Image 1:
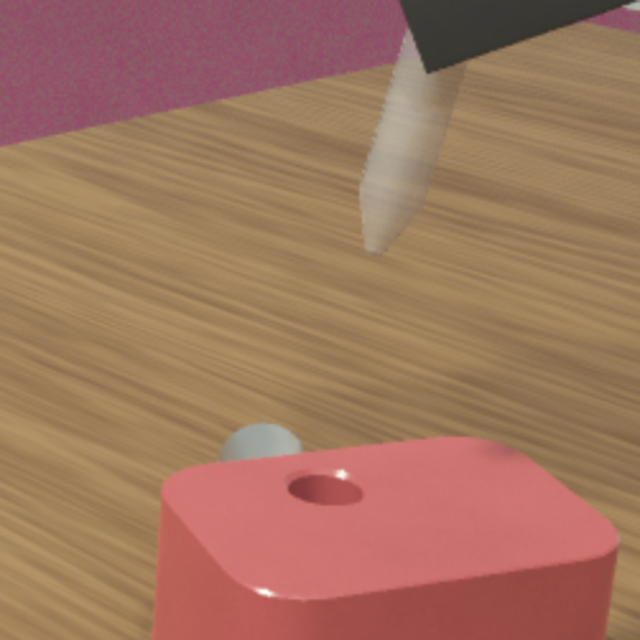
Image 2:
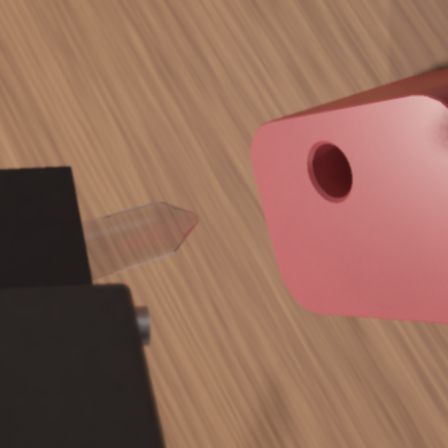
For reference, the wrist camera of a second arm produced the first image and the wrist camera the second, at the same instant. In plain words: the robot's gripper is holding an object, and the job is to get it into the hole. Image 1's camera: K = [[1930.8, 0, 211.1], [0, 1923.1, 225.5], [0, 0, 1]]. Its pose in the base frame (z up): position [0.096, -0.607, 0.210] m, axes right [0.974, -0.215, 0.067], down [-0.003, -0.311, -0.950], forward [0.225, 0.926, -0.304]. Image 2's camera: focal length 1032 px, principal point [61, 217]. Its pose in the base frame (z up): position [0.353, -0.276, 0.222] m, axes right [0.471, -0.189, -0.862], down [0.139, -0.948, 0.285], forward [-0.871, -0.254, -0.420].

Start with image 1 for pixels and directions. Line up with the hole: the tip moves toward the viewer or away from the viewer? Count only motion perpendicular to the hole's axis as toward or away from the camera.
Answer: toward
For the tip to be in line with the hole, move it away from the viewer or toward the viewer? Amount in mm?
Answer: toward, 3.4 mm
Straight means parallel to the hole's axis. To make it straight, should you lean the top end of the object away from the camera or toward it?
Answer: toward
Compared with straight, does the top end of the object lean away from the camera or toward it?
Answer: away
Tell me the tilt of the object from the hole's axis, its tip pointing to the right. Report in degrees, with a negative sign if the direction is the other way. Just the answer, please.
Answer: -11
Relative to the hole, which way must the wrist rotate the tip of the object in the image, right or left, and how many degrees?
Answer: Right, 11 degrees
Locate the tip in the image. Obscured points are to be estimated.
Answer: [373, 253]
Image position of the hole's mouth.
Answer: [326, 486]
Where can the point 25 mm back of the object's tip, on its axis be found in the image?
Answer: [420, 101]
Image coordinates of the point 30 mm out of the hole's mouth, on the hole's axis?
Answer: [342, 314]
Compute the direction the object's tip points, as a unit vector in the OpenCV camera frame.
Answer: [-0.28, 0.95, 0.13]
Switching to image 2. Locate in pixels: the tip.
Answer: [193, 218]
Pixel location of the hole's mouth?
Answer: [329, 171]
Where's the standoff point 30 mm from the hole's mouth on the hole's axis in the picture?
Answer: [218, 211]
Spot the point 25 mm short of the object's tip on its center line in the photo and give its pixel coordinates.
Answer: [103, 246]
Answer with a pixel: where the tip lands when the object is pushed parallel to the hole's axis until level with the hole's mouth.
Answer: [344, 165]
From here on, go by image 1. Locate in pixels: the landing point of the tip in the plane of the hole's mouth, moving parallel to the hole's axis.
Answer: [351, 480]
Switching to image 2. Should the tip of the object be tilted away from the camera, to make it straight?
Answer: No
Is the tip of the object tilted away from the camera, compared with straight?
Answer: Yes
